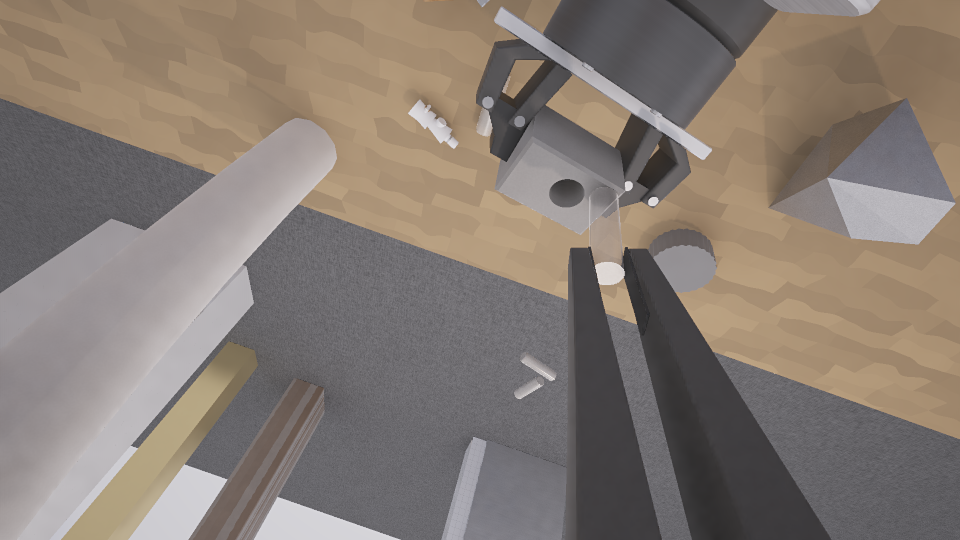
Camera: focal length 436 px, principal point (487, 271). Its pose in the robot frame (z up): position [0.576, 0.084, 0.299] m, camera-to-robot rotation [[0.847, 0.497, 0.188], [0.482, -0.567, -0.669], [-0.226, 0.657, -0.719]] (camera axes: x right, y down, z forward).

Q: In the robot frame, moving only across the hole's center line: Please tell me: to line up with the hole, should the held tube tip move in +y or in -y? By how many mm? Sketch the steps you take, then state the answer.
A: Move right ≈ -15.2 mm, along [0.77, 0.63, -0.08]
Move away from the camera ≈ -2.9 mm, along [0.62, -0.77, -0.10]
y: -15.2 × 0.63 + -2.9 × -0.77 = -7.3 mm
Answer: 7.3 mm -y

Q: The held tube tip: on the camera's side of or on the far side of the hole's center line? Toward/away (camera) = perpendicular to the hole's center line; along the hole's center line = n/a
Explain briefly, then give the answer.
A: Tip at (603, 197), hole at (566, 193)
Gap along the axis ≈ 0.3 mm
Pushed straight in, it lands at (603, 196)
Its miss has a component of 5.5 px away from the camera
Scale that way ≈ 1.89 px/mm
Offset = 5.5 / 1.89 = 2.9 mm
Answer: far side

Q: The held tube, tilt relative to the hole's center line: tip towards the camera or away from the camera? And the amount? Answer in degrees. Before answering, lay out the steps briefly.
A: If it were straight, the held tube would be seen about 38° from end-on
It's seen about 37° from end-on
Its tail end leans 38 - 37 = 1° towards the camera, so its tip points away from the camera
Answer: 1° away

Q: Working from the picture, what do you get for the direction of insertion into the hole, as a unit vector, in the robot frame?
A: [-0.12, 0.03, -0.99]

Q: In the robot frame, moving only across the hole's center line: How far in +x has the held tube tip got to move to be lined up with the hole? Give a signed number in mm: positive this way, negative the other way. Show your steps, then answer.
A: Move right ≈ -15.2 mm, along [0.77, 0.63, -0.08]
Move away from the camera ≈ -2.9 mm, along [0.62, -0.77, -0.10]
x: -15.2 × 0.77 + -2.9 × 0.62 = -13.5 mm
Answer: -13.5

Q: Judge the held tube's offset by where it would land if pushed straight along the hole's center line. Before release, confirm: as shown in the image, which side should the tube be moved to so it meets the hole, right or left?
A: Left

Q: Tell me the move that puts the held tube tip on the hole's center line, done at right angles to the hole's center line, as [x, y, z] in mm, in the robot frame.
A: [-13.5, -7.4, 1.5]

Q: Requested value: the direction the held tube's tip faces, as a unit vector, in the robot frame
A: [-0.10, 0.03, -0.99]
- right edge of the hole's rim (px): (584, 192)
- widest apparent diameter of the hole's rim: 36 px
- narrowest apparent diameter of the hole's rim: 28 px
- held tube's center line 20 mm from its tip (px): (604, 228)
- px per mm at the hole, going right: 2.4
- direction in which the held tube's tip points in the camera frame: [0.15, -0.72, 0.68]
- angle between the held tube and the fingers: 10°
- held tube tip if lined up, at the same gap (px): (566, 194)
